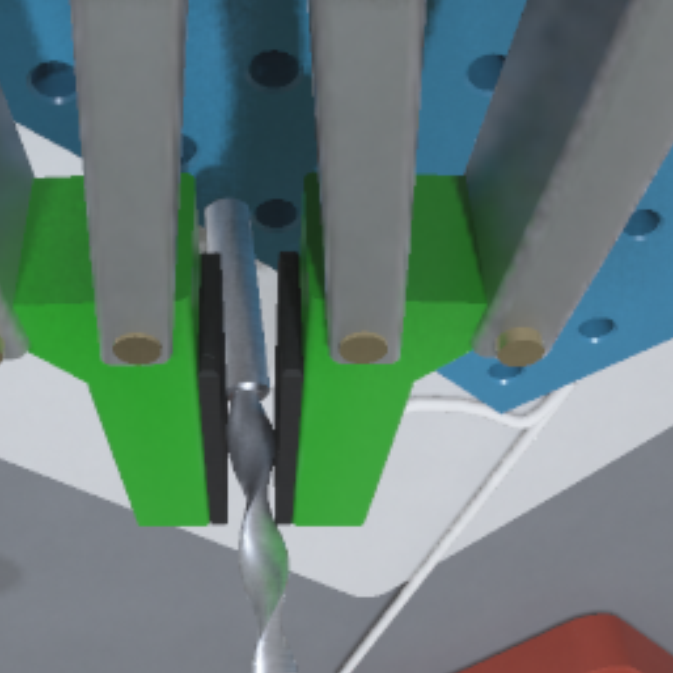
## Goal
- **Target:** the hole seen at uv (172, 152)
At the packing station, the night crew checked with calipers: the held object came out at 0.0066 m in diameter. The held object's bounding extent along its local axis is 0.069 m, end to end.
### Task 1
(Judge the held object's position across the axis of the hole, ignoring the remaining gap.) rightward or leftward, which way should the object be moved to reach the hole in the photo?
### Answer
leftward

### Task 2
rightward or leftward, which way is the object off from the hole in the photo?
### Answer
rightward

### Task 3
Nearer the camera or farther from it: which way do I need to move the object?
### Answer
Farther from it.

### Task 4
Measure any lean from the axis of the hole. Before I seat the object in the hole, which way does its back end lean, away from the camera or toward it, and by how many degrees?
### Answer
Away from the camera, by 8.5 degrees.

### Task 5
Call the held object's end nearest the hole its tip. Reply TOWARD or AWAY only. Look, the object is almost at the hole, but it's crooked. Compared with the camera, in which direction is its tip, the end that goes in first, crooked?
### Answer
TOWARD

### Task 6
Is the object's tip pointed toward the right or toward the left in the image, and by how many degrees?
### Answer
Toward the left, 5.9°

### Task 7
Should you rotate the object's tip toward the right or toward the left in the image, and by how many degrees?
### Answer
Toward the right, 5.9°

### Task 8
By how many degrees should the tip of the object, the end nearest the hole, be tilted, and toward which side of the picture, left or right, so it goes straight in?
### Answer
5.9° to the right
